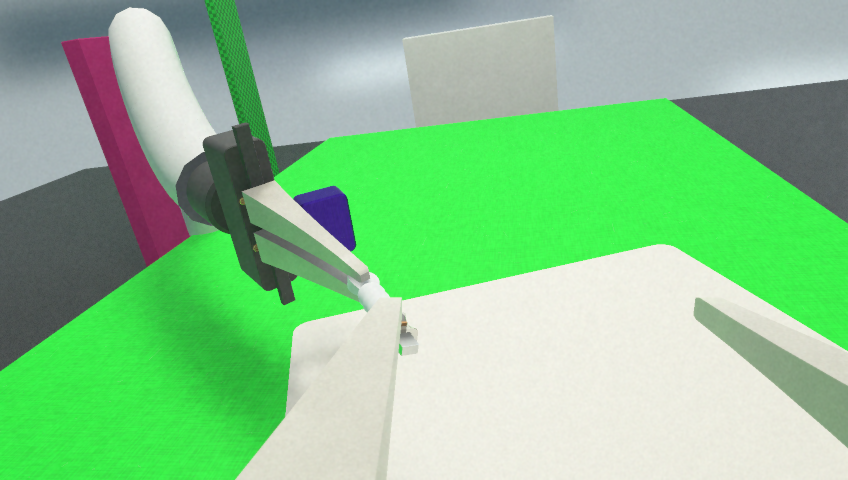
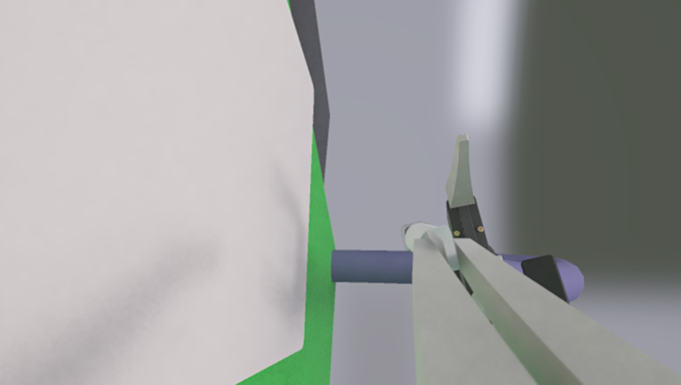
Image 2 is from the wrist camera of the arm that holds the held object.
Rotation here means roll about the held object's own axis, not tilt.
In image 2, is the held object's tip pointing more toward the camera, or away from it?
away

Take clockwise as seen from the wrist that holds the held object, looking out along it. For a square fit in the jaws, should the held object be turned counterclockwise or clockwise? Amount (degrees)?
clockwise, 14 degrees
